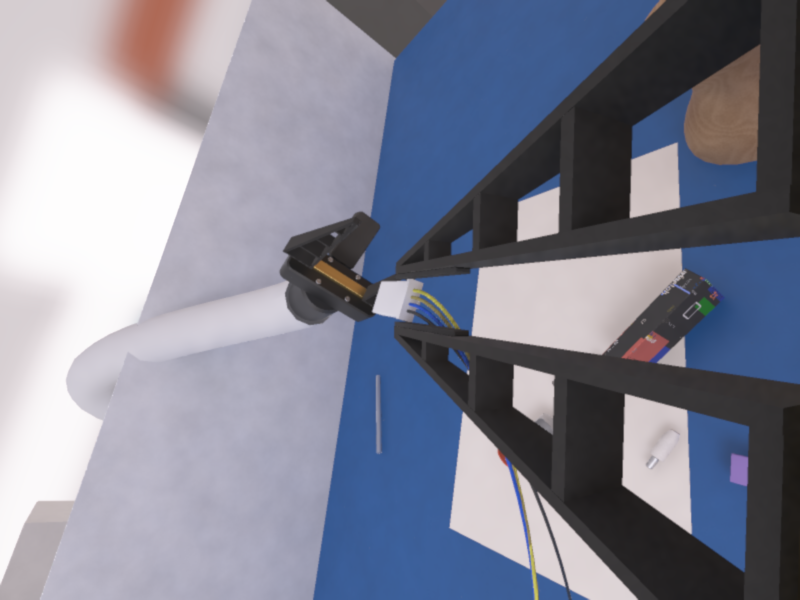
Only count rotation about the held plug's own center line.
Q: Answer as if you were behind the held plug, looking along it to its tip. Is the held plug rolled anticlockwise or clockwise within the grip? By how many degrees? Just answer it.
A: Clockwise, 16°
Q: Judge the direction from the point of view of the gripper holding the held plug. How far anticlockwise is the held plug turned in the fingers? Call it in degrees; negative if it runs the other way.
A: -16
